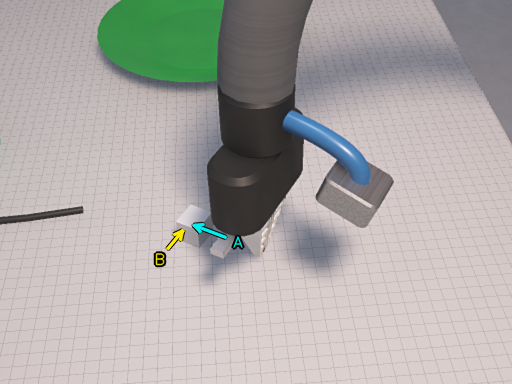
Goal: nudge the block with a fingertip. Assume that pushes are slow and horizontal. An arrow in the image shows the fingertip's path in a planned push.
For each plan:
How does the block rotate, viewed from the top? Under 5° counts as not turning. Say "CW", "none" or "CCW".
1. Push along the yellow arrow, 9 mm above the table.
CW
